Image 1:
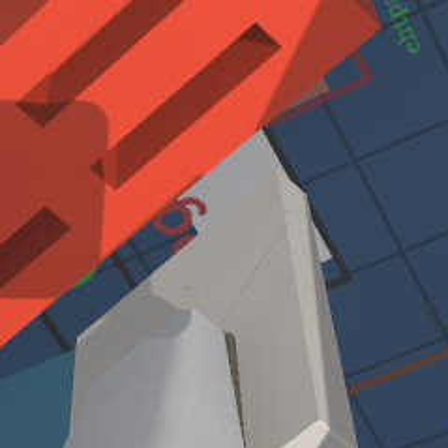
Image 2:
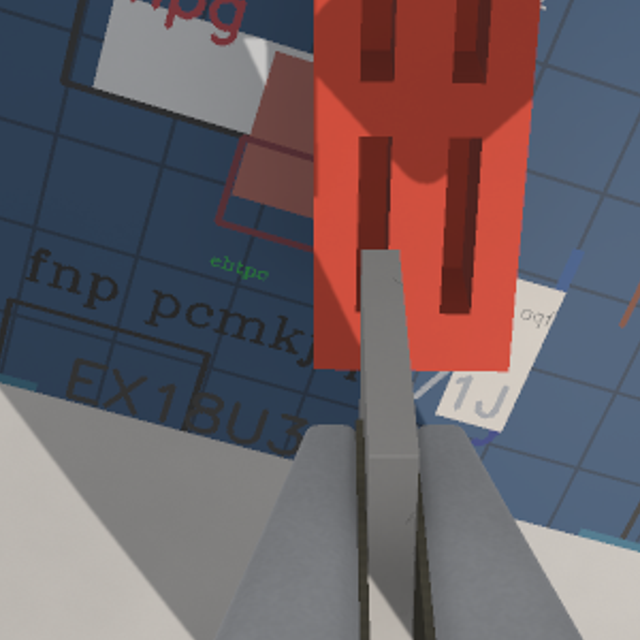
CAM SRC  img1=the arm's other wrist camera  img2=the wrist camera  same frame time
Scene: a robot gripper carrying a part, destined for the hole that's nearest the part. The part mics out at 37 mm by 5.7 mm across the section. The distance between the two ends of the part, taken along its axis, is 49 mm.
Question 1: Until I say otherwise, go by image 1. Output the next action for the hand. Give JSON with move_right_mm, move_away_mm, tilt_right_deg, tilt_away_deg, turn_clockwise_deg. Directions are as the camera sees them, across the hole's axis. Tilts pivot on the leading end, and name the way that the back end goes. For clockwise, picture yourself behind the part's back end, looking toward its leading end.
{"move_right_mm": 0.0, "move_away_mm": 0.0, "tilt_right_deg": 0, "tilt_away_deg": 1, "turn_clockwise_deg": 1}

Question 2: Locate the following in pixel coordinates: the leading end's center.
(188, 267)

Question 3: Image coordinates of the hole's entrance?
(183, 109)

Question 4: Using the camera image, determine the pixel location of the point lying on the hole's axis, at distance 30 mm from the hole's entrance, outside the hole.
(186, 207)

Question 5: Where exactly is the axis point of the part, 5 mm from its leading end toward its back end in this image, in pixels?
(189, 289)

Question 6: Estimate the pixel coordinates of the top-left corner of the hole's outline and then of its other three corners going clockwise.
(88, 167), (255, 22), (282, 47), (115, 190)

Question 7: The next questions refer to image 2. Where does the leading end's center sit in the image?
(378, 354)

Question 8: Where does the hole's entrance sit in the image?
(373, 228)

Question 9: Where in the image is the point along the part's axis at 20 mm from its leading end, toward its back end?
(382, 432)

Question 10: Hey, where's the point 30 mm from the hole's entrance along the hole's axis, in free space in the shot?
(376, 306)

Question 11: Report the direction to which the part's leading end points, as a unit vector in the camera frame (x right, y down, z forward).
[0.00, -0.44, 0.90]

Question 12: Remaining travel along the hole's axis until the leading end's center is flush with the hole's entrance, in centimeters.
4.49 cm

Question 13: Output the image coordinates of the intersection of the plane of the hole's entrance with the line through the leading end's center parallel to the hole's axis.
(373, 227)

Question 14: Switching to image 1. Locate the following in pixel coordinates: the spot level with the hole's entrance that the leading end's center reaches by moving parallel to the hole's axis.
(183, 109)
